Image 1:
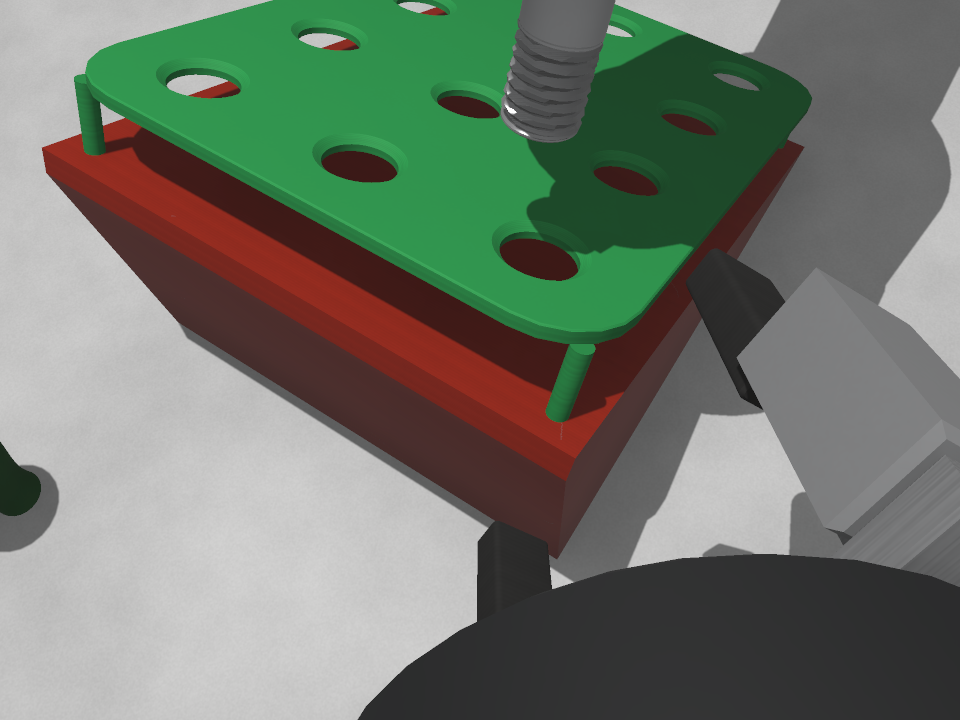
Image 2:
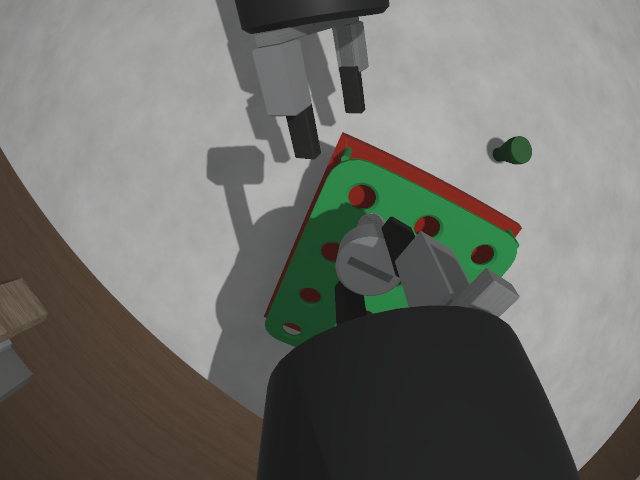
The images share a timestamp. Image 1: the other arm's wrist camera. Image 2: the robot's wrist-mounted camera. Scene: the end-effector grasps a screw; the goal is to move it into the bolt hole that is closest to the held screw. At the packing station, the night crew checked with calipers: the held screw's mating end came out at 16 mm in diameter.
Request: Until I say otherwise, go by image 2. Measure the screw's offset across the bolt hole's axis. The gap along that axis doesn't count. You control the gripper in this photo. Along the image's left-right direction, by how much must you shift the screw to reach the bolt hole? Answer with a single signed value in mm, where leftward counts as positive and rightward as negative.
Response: +7 mm
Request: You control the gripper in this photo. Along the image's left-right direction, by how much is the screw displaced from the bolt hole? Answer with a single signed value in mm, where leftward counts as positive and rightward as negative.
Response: -7 mm
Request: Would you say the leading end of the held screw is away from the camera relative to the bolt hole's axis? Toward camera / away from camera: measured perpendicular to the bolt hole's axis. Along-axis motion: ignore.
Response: Yes
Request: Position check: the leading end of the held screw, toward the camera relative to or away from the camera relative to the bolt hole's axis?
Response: Away
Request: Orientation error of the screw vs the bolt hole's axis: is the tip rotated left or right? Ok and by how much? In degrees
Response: 1° left
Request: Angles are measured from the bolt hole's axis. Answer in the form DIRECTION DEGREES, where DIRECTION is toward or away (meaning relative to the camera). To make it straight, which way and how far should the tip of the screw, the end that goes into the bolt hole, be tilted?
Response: toward 5
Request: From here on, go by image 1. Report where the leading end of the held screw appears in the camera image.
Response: (539, 121)
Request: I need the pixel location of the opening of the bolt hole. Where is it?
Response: (542, 248)
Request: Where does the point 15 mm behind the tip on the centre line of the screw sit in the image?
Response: (557, 47)
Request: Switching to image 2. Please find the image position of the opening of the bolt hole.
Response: (361, 198)
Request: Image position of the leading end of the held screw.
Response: (371, 225)
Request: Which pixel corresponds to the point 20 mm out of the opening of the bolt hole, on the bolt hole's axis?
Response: (359, 213)
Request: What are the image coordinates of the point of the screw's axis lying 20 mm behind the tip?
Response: (371, 241)
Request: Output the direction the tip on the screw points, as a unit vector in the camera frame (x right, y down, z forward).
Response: [0.15, -0.44, 0.89]
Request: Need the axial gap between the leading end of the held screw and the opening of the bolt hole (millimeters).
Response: 25
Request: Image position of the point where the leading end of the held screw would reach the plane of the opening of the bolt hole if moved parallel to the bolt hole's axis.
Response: (373, 205)
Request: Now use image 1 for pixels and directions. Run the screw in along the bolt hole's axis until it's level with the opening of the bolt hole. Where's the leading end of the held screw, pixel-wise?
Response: (510, 229)
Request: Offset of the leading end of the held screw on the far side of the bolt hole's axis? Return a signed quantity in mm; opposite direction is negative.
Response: +4
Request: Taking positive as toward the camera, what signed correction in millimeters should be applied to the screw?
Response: +4 mm
